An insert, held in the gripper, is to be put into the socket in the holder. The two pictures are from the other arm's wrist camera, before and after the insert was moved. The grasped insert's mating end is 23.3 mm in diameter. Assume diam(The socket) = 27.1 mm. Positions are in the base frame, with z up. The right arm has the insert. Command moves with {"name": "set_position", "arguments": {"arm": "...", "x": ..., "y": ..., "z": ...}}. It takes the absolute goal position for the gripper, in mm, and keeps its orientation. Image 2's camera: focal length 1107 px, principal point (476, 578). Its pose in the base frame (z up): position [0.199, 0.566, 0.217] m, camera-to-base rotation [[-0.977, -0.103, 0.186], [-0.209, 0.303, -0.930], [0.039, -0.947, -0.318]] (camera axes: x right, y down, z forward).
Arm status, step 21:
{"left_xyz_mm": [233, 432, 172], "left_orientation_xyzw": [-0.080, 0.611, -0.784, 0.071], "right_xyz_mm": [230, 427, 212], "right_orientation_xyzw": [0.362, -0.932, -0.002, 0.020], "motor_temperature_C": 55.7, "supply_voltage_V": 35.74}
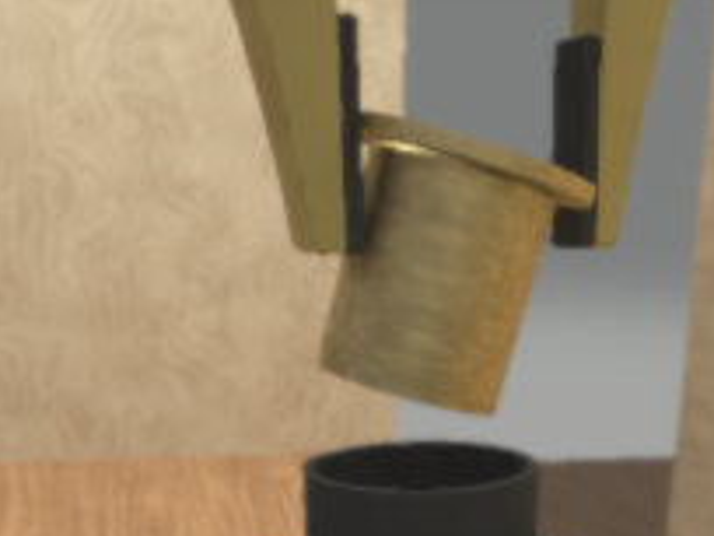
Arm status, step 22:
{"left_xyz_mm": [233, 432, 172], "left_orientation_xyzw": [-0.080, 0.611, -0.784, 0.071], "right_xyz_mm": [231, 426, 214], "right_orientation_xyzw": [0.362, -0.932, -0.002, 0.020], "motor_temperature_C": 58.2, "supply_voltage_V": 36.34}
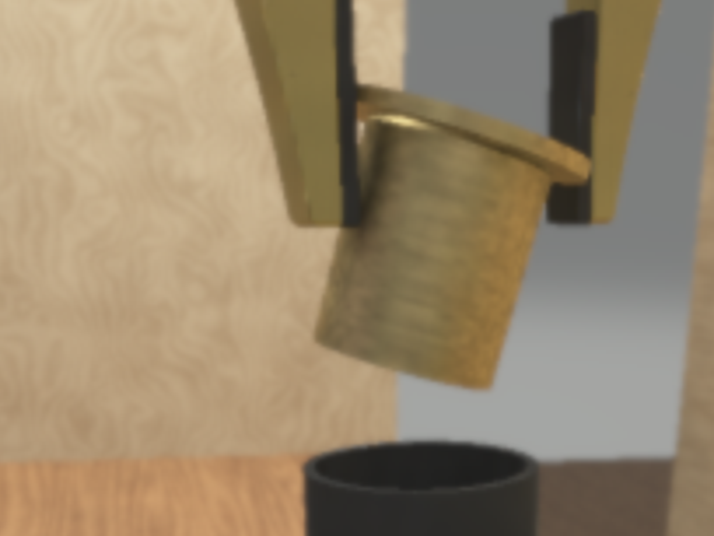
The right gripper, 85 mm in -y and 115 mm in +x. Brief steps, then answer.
Now at [231, 426, 214]
Move by [115, -85, 0]
x: 231 + 115 = 346
y: 426 - 85 = 341
z: 214 + 0 = 214
Answer: {"name": "set_position", "arguments": {"arm": "right", "x": 346, "y": 341, "z": 214}}
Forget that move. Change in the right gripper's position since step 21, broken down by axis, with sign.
[1, -1, 2]
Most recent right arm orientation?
[0.362, -0.932, -0.002, 0.020]
